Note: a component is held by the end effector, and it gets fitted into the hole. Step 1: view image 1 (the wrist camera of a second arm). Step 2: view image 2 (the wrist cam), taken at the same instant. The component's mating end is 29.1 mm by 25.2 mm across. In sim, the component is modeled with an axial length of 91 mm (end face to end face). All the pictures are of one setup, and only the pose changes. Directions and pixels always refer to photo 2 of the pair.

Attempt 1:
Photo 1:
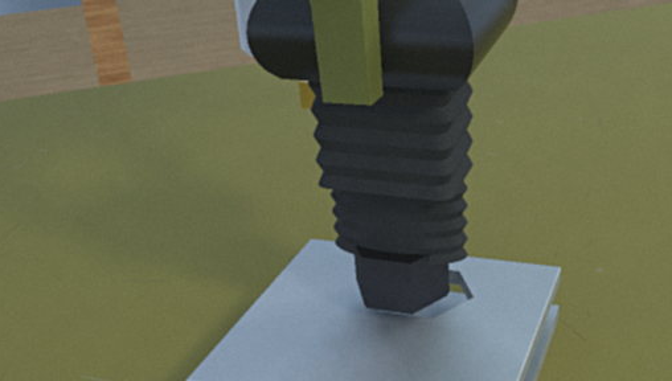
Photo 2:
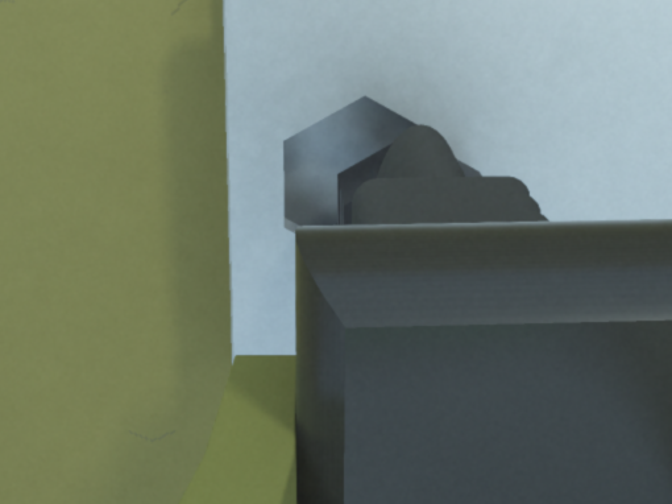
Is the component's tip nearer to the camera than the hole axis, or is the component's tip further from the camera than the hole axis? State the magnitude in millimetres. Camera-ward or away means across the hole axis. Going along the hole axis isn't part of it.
4.6 mm further

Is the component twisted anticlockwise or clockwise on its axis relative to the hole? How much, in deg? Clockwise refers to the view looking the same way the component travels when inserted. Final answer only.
0.0°

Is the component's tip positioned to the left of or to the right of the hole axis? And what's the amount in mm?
6.7 mm right

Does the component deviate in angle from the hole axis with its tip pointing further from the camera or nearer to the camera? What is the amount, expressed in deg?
0.3° further
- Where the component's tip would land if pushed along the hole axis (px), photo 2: (404, 200)

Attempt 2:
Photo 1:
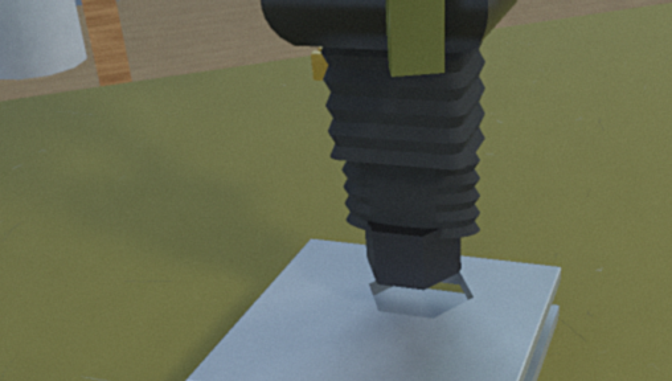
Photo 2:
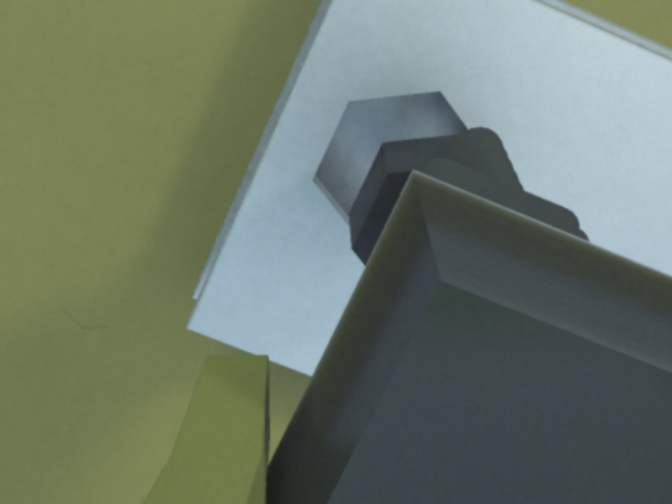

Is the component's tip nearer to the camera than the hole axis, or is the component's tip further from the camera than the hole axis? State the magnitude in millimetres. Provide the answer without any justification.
3.1 mm further

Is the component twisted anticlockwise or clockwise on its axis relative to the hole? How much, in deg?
0.1° anticlockwise

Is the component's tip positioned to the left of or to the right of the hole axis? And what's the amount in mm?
3.7 mm right

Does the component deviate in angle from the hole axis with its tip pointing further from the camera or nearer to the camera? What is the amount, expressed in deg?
0.0°
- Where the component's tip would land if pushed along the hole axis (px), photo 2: (424, 181)

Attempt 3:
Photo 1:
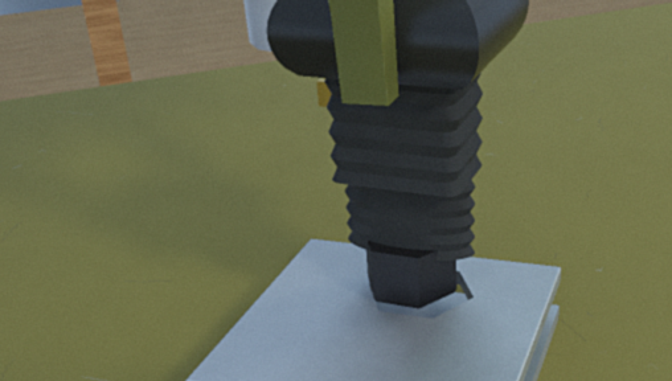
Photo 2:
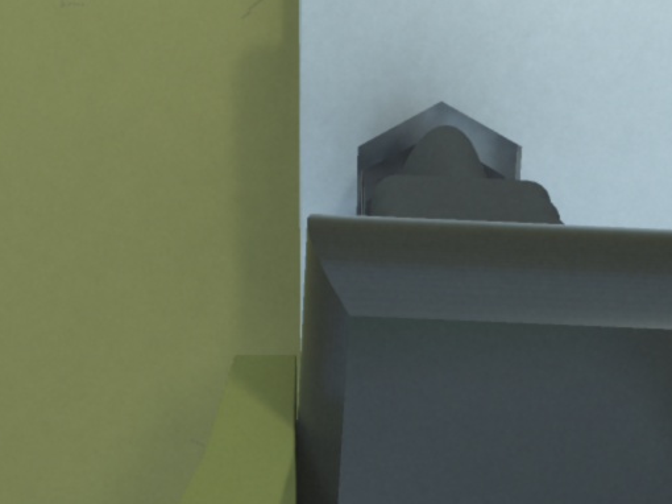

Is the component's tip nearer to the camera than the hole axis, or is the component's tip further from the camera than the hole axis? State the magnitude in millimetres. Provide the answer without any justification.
2.8 mm further

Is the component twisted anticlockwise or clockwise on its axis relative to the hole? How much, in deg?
2.7° clockwise

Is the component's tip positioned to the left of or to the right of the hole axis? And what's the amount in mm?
2.3 mm left

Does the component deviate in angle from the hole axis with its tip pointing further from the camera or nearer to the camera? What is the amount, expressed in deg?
0.6° further
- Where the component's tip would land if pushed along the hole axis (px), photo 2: (429, 208)

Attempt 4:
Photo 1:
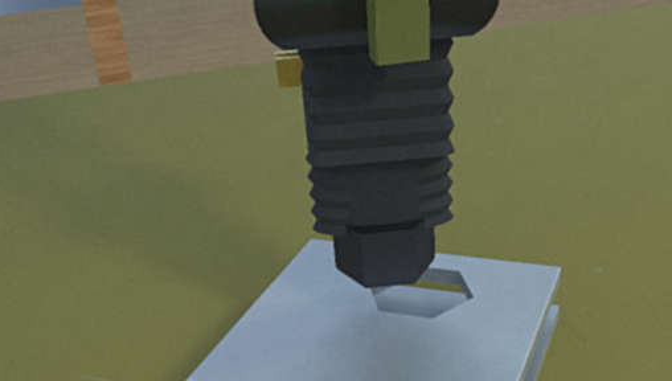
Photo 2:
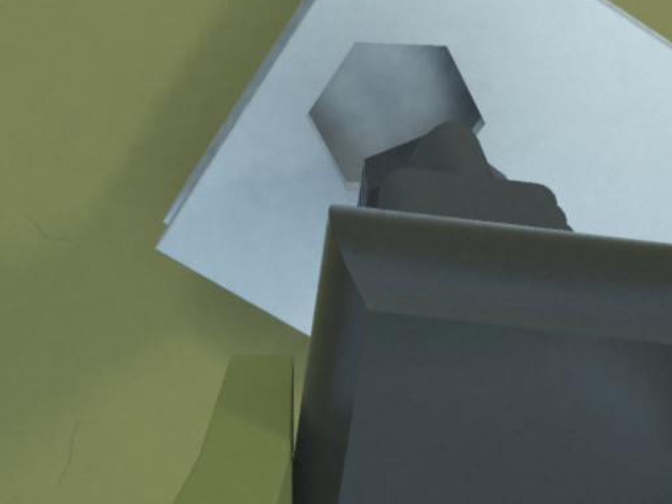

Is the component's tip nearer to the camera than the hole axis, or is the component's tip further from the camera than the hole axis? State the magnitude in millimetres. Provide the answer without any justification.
12.2 mm further

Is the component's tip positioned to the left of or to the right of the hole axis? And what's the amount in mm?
2.3 mm right

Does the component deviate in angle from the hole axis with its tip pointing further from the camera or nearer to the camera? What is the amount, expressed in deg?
0.1° further
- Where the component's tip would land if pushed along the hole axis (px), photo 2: (421, 176)
